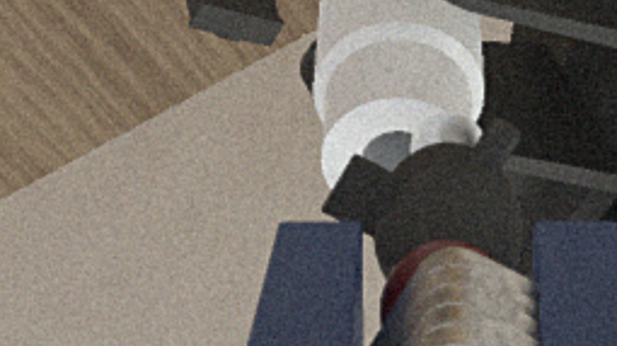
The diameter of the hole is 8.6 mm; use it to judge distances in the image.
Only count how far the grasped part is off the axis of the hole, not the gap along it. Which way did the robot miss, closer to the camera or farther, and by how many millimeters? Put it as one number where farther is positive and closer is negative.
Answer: -6 mm

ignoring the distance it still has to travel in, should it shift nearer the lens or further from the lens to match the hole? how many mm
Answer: further from the lens, 6 mm

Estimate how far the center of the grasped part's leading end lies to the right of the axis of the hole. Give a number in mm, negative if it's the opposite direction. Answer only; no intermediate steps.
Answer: 6

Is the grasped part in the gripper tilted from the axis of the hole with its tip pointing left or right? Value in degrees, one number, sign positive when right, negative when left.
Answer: 1

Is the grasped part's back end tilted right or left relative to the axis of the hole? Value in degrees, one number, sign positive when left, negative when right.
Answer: 1

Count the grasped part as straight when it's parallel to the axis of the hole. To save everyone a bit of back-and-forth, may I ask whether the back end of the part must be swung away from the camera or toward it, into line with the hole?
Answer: Away

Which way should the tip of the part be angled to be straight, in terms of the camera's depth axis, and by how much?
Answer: Toward the camera, 12°

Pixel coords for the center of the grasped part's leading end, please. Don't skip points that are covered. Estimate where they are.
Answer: (447, 137)

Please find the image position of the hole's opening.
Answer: (398, 160)

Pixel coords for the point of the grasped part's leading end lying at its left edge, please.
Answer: (420, 137)

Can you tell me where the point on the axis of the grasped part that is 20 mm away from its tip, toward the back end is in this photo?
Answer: (447, 221)

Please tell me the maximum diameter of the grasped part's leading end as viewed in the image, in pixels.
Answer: 54

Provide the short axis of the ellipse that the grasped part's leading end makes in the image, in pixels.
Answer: 49

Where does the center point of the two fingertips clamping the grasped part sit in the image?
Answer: (447, 310)

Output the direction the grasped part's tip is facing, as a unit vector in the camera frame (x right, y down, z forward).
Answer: [0.00, -0.31, 0.95]

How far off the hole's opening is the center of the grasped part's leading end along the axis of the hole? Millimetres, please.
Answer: 4 mm

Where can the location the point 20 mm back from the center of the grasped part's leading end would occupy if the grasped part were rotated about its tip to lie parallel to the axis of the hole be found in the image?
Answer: (451, 255)

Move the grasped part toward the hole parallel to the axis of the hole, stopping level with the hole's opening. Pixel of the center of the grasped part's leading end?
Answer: (447, 115)

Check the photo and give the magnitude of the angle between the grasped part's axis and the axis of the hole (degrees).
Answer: 12
